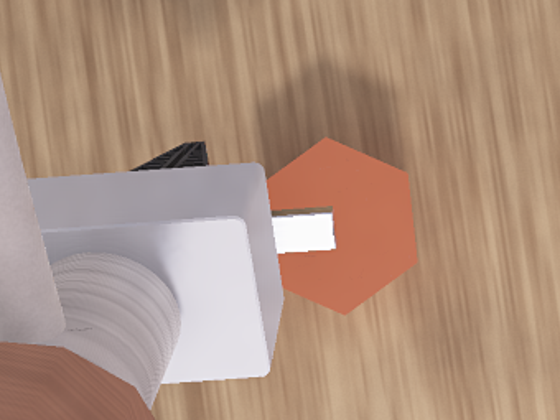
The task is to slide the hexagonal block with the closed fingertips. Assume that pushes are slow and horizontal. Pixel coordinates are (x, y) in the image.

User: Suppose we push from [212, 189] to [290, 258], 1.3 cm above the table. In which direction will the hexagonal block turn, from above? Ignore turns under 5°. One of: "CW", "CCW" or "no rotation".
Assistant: CCW
